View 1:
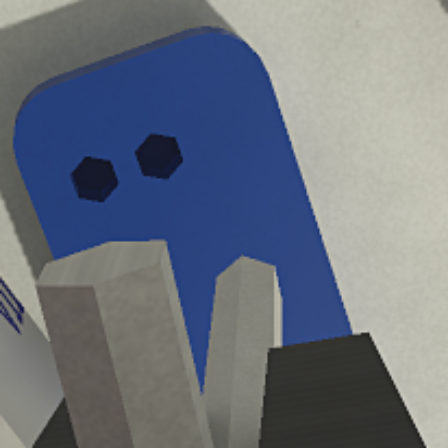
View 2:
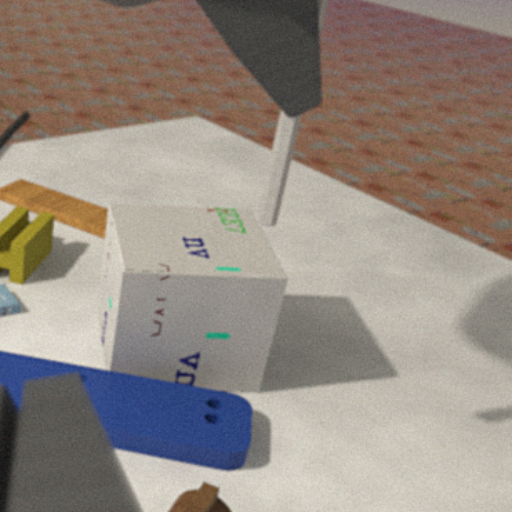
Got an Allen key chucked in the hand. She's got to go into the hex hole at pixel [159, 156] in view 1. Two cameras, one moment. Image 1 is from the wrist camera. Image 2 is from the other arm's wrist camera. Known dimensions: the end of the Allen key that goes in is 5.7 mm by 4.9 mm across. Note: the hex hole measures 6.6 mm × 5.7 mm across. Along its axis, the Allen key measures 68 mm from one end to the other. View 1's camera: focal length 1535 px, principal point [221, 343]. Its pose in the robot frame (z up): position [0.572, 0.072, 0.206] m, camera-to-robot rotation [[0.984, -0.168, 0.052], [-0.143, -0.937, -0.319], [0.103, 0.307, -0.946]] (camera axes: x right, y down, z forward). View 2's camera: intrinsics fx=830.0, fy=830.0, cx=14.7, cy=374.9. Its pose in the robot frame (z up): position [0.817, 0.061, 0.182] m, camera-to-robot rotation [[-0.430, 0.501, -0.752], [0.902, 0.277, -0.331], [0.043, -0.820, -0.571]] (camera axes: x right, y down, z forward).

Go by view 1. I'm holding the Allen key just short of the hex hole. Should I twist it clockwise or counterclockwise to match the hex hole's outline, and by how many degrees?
Counterclockwise, 7 degrees.

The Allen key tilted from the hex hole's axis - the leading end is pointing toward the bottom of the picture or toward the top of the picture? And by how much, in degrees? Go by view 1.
2 degrees up

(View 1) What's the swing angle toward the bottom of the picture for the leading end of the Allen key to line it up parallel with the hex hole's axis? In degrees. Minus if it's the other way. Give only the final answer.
2

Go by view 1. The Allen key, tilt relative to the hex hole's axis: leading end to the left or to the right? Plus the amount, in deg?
8 degrees right

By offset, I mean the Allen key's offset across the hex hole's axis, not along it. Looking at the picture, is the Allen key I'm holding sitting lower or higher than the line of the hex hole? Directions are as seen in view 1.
higher

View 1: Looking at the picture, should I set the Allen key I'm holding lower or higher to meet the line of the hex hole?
lower
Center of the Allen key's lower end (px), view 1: [249, 286]
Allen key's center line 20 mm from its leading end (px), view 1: [244, 373]
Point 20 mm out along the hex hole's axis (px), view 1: [169, 188]
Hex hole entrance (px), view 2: [212, 418]
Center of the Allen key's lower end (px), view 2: [266, 223]
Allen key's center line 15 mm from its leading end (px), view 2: [277, 172]
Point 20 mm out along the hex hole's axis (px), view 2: [223, 371]
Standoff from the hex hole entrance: 75.0 mm
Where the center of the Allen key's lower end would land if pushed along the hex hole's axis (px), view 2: [219, 426]
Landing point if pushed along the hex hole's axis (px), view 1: [180, 129]

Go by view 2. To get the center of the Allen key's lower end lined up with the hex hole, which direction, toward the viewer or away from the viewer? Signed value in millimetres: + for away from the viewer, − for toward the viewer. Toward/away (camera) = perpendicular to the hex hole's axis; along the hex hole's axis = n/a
3.6

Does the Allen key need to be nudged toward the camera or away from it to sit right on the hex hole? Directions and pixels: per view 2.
Away from it

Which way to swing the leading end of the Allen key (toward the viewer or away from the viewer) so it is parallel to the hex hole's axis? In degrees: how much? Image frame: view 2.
8 degrees away

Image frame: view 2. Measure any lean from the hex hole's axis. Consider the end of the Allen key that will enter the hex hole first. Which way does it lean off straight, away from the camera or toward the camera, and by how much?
Toward the camera, 8°
